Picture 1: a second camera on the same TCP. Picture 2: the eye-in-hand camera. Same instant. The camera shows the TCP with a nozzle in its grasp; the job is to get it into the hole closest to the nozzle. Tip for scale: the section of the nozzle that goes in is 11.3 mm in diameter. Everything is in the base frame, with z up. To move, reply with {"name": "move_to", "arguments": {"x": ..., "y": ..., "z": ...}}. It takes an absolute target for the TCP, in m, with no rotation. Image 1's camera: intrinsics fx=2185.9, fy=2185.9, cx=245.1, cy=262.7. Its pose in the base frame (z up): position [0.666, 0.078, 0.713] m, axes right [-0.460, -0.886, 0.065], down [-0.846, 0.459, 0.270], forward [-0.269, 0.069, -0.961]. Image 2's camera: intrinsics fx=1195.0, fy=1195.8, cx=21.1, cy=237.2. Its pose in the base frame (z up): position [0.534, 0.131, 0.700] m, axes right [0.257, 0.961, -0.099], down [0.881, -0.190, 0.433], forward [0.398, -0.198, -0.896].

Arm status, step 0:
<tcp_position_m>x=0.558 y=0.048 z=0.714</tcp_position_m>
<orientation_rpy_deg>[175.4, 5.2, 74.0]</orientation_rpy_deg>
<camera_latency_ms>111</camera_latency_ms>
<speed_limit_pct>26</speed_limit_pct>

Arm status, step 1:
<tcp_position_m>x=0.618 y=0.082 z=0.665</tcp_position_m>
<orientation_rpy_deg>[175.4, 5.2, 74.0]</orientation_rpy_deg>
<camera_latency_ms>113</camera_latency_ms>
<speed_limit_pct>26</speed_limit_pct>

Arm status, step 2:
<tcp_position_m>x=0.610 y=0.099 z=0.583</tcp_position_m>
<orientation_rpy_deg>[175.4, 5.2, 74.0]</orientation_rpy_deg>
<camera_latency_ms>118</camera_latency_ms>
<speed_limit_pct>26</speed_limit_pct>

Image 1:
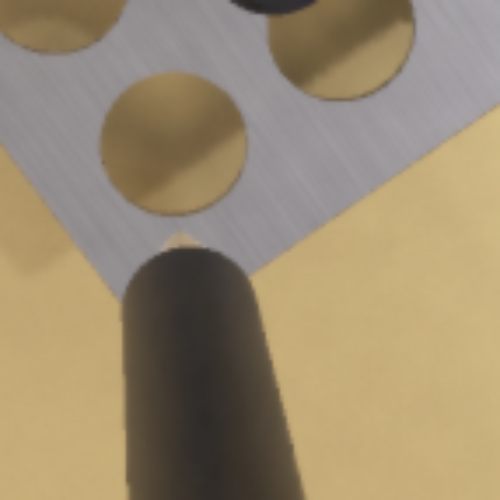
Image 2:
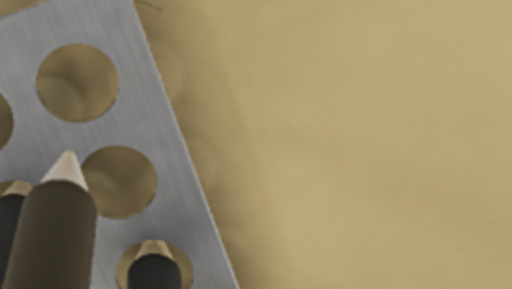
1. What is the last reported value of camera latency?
118 ms

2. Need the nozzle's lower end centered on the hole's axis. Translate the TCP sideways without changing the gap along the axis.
{"name": "move_to", "arguments": {"x": 0.610, "y": 0.098, "z": 0.583}}

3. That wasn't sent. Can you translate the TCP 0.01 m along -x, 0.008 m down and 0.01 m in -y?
{"name": "move_to", "arguments": {"x": 0.600, "y": 0.089, "z": 0.575}}
